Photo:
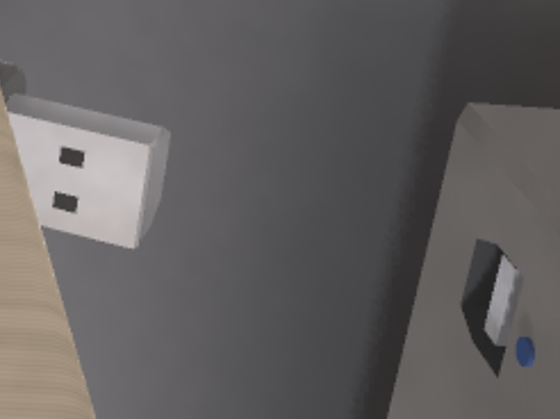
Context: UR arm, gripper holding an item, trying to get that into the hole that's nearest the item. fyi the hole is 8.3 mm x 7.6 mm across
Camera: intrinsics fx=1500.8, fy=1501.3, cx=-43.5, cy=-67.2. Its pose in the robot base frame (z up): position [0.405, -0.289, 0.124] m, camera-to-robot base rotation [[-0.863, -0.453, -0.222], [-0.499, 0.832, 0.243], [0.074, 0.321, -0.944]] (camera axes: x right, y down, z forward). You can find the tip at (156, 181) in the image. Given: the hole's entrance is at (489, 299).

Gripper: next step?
Swing the item's rear end 10.5° down in the image and 22.5° towards the camera, pivoting on its tip. Turn it 5.1° clockwise, as seen from its rear end. Move the item 7.0 mm down in the image and 1.5 mm towards the camera. Then slide it straight in.

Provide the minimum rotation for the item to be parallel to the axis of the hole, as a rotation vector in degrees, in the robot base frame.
[10, -23, -1]

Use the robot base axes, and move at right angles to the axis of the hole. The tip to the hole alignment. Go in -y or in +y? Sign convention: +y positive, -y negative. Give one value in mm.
5.0

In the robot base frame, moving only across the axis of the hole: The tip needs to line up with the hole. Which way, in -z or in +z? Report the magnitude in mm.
+z, 4.7 mm

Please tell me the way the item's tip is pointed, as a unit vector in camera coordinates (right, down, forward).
[0.93, 0.18, -0.31]

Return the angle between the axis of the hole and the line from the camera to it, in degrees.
64.1°

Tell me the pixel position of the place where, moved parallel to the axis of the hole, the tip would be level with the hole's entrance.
(479, 202)

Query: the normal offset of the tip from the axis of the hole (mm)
7.2 mm

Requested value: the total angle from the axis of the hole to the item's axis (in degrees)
24.8°
